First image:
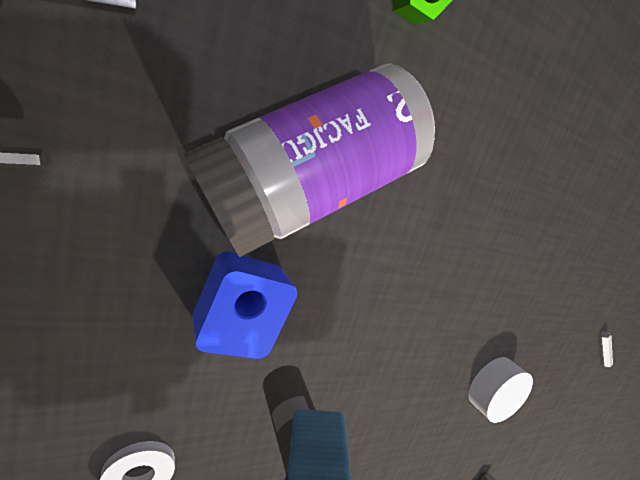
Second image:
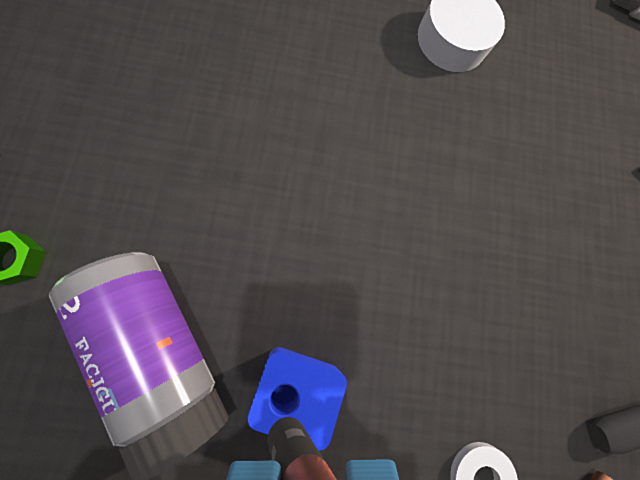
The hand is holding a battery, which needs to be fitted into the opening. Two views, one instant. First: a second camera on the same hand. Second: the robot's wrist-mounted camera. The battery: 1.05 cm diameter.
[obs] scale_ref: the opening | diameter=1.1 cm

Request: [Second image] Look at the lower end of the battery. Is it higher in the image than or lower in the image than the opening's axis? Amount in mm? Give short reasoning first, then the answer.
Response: Tip at x=286, y=436, opening at x=284, y=400
Gap along the axis ≈ 37.8 mm
Pushed straight in, it lands at x=284, y=400
Its miss has a component of 0.1 px toward the top of the picture
Scale that way ≈ 2.78 px/mm
Offset = 0.1 / 2.78 = 0.0 mm
Answer: 0.0 mm
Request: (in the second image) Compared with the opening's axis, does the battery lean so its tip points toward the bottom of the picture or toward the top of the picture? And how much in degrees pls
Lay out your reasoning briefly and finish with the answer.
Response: Tip at x=286, y=436
20 mm back along its center line: x=301, y=471
If it were straight, that would be at x=288, y=471
The difference has a component of 1.1 px toward the bottom of the picture
At about 5.13 px/mm, that's 1.1 / 5.13 = 0.2 mm
Its rear end leans asin(0.2 / 20) = 1° that way, so its tip points toward the top of the picture
Answer: up, 1°
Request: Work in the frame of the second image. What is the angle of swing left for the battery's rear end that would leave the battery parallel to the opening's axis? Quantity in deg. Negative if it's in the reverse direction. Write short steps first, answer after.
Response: Tip at x=286, y=436
20 mm back along its center line: x=301, y=471
If it were straight, that would be at x=288, y=471
The difference has a component of 13.4 px right
At about 4.59 px/mm, that's 13.4 / 4.59 = 2.9 mm
Its rear end leans asin(2.9 / 20) = 8° that way, so its tip points left
Answer: 8
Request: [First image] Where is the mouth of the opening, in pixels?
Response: x=250, y=304
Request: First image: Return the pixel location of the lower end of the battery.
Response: x=281, y=378
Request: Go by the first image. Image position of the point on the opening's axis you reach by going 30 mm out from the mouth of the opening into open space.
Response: x=273, y=359
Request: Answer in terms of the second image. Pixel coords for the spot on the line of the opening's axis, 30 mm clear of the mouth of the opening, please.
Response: x=285, y=427
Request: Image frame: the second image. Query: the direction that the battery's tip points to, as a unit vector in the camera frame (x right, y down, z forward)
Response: [-0.26, 0.19, 0.95]
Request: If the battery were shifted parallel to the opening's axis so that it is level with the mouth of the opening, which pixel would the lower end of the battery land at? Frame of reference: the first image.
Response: x=250, y=304
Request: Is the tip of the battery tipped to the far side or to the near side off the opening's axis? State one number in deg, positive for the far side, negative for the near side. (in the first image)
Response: -8
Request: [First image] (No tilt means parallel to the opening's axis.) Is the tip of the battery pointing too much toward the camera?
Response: Yes
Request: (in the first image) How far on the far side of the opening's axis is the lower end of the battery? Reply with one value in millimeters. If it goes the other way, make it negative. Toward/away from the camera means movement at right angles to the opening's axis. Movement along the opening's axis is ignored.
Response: 0.0
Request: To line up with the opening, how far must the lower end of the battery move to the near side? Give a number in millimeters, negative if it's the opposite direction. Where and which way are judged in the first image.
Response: 0.0
